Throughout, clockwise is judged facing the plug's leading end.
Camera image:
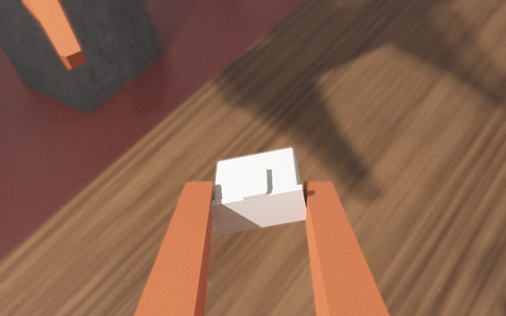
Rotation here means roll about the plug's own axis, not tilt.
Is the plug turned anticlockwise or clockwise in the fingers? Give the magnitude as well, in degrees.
13 degrees clockwise
